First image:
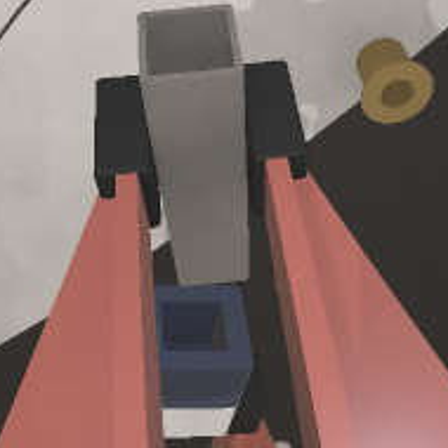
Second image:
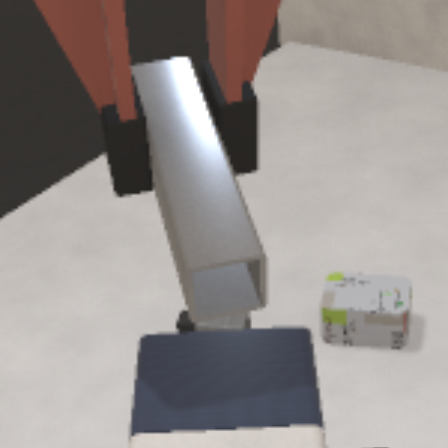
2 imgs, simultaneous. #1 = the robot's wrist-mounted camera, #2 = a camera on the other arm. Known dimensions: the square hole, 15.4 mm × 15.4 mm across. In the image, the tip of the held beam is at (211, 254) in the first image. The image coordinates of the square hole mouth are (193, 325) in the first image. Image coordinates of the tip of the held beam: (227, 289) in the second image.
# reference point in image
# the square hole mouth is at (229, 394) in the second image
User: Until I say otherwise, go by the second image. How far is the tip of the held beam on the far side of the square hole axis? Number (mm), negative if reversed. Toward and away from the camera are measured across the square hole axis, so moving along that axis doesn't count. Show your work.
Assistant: The second image: tip at (227, 289), square hole at (229, 394)
The first image: tip at (211, 254), square hole at (193, 325)
Let g be the gap along the axis, d the offset away from the second image's camera, and s the offset to the right in the second image
s ≈ 0.0 mm
In the second image it looks 19.4 mm out along the axis: 0.68 g - 0.73 d = 19.4
In the first image it looks 16.7 mm out along the axis: 0.58 g + 0.77 d + 0.26 s = 16.7
Solving: g = 28.6 mm, d = 0.1 mm
Answer: +0.1

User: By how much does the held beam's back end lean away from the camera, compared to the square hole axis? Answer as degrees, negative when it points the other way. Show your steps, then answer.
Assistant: Tip at (227, 289)
50 mm back along its center line: (175, 129)
If it were straight, that would be at (225, 162)
The difference has a component of 37.6 px toward the camera
At about 3.89 px/mm, that's 37.6 / 3.89 = 9.7 mm
Its back end leans asin(9.7 / 50) = 11° that way, so its tip points away from the camera
Answer: -11

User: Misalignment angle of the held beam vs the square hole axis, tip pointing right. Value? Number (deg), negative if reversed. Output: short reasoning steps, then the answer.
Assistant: Tip at (227, 289)
50 mm back along its center line: (175, 129)
If it were straight, that would be at (225, 162)
The difference has a component of 48.8 px left
At about 4.37 px/mm, that's 48.8 / 4.37 = 11.2 mm
Its back end leans asin(11.2 / 50) = 13° that way, so its tip points right
Answer: +13
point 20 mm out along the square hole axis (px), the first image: (205, 277)
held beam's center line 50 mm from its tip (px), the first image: (195, 115)
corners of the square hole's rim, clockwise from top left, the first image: (160, 301), (221, 302), (228, 350), (164, 350)
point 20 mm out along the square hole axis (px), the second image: (228, 317)
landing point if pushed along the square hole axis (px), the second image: (229, 394)
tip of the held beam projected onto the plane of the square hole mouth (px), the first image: (193, 325)
